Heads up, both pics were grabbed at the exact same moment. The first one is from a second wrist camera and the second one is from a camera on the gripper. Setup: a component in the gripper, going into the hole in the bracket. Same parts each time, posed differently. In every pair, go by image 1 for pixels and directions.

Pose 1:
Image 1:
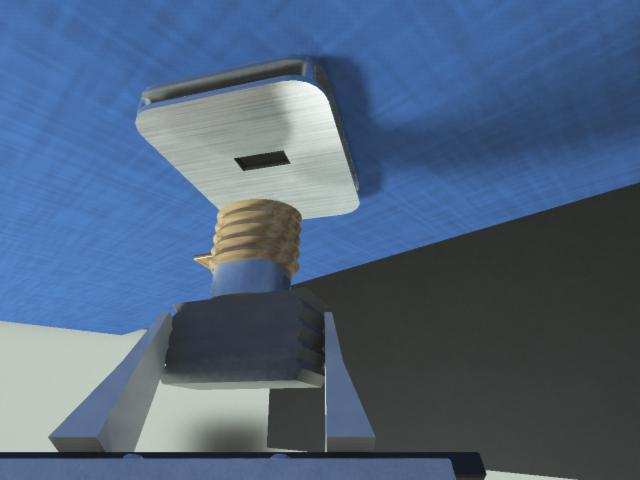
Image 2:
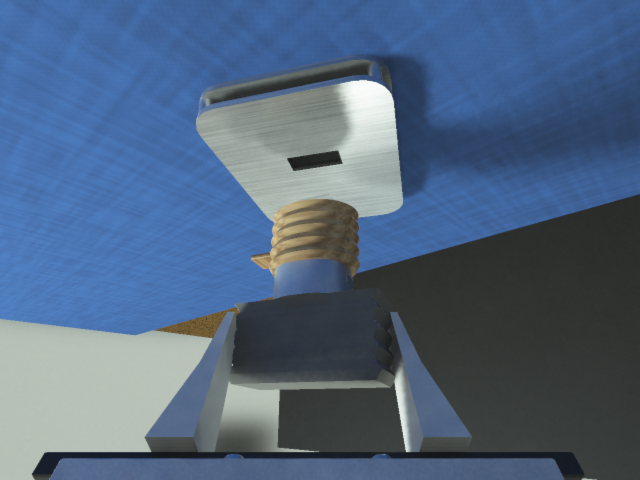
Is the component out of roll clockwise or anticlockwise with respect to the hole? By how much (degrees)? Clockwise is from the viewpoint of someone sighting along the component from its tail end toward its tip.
9° anticlockwise
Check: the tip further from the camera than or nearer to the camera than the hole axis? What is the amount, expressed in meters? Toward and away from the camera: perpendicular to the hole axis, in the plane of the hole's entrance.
0.0019 m further
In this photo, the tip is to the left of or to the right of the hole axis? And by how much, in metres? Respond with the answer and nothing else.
0.0008 m right
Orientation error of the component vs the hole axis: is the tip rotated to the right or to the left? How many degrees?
2° right
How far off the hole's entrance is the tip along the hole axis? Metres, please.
0.0186 m

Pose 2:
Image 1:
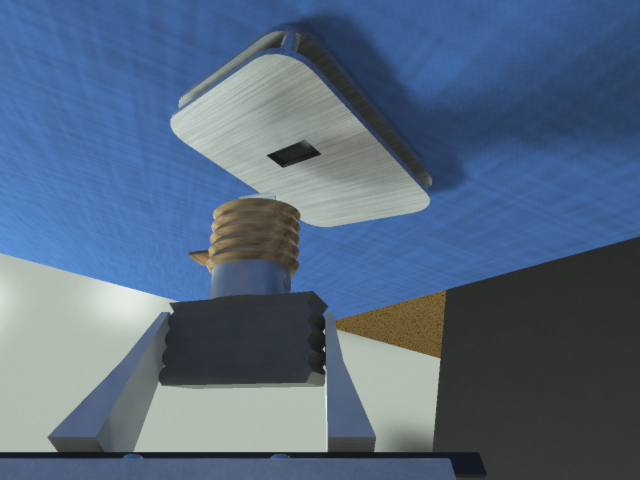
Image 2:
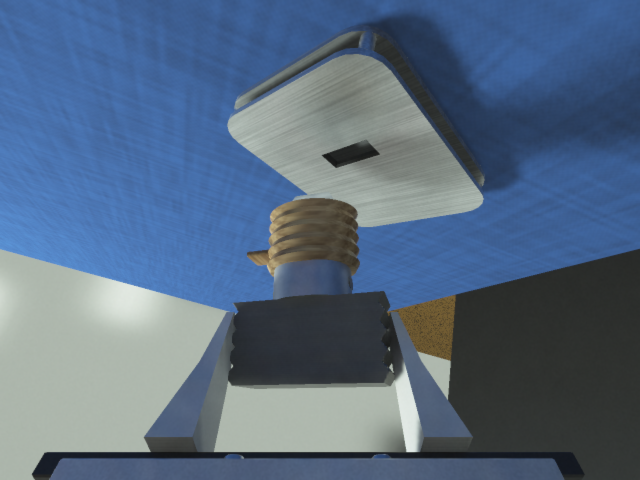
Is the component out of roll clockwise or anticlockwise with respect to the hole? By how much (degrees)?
25° clockwise
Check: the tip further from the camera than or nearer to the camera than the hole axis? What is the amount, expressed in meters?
0.0134 m further
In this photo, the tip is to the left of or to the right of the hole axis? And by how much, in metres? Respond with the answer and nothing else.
0.0086 m left
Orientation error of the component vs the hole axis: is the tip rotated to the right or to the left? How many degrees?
11° left
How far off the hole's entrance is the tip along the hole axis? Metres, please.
0.0166 m

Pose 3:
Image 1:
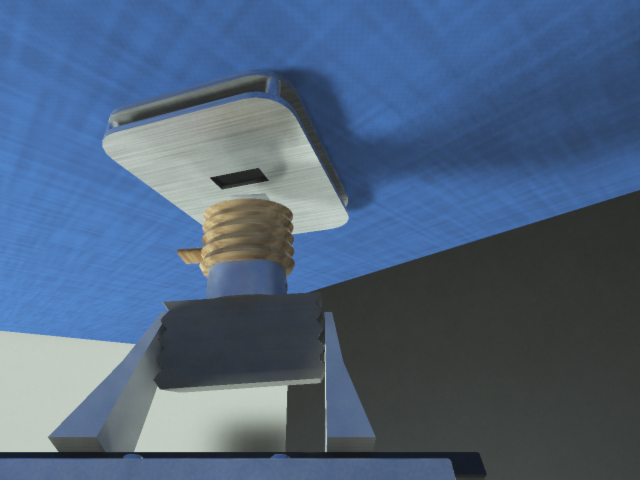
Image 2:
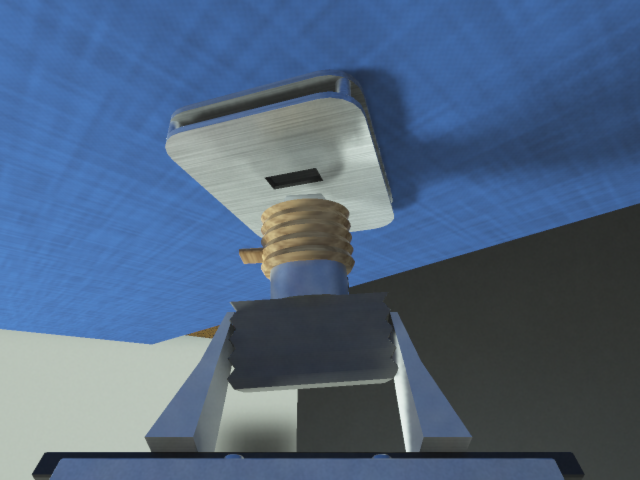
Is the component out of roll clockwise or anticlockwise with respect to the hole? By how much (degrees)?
18° clockwise
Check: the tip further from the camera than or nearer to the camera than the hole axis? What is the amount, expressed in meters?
0.0011 m further
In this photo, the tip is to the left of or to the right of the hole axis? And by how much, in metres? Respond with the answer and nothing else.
0.0048 m right
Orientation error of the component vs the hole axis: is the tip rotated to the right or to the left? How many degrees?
3° left
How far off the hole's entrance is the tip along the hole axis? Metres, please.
0.0079 m

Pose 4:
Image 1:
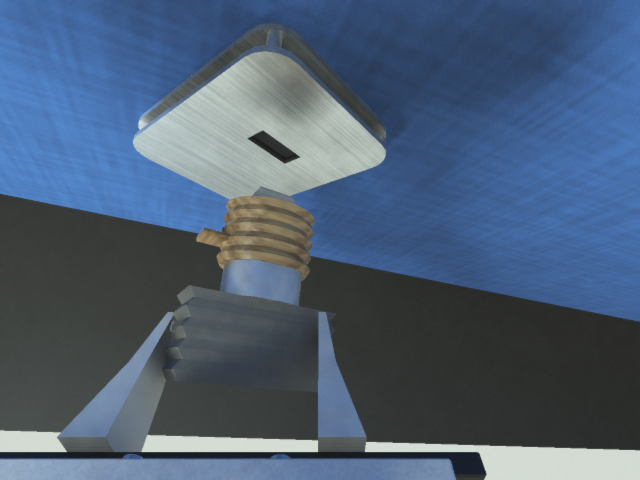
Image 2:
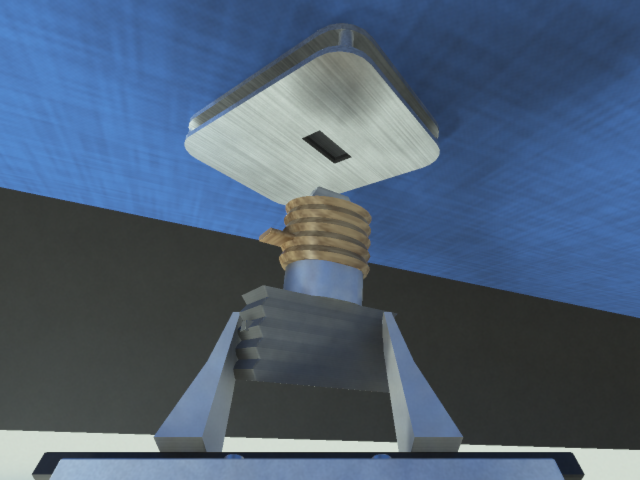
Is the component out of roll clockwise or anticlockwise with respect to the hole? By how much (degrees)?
20° anticlockwise
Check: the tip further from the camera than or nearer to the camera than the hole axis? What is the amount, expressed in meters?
0.0016 m nearer
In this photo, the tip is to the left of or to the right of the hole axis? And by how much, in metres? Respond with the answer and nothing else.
0.0026 m right
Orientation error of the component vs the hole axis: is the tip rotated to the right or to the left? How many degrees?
0°
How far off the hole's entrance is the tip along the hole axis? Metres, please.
0.0232 m

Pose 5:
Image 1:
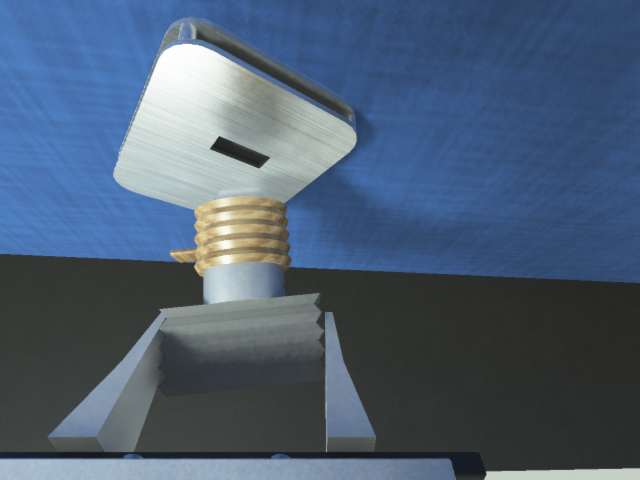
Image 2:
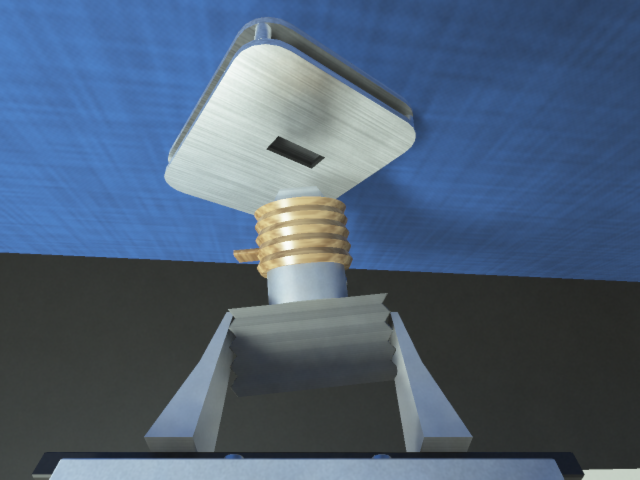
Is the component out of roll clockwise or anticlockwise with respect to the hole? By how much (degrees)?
36° anticlockwise
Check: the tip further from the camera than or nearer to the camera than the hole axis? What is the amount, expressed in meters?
0.0016 m further
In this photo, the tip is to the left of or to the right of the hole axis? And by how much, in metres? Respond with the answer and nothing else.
0.0017 m right
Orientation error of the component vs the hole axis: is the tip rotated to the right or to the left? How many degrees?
7° left
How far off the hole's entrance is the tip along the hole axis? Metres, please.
0.0169 m
